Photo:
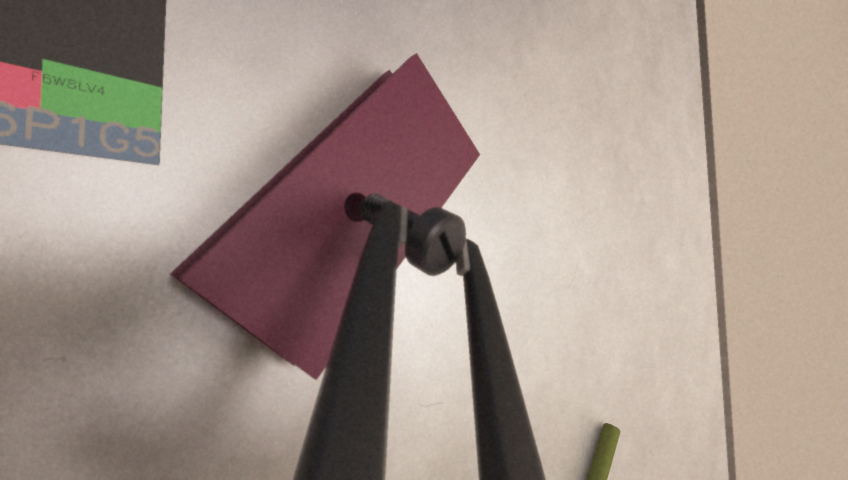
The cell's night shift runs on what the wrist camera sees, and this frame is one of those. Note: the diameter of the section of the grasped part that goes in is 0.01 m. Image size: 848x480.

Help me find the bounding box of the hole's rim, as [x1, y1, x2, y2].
[344, 192, 370, 222]

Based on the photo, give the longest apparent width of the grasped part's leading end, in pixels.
29 px

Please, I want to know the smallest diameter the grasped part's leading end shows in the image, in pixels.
20 px

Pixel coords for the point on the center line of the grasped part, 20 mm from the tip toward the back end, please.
[412, 229]

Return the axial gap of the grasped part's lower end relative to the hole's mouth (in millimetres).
7.9 mm

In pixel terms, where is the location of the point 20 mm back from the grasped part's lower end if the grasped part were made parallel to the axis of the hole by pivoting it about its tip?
[407, 202]

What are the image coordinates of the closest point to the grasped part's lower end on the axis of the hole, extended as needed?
[369, 205]

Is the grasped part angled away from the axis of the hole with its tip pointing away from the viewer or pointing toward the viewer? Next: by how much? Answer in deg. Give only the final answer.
toward, 6°

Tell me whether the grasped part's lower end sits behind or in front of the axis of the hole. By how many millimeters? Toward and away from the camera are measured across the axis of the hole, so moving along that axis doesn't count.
behind, 0.4 mm
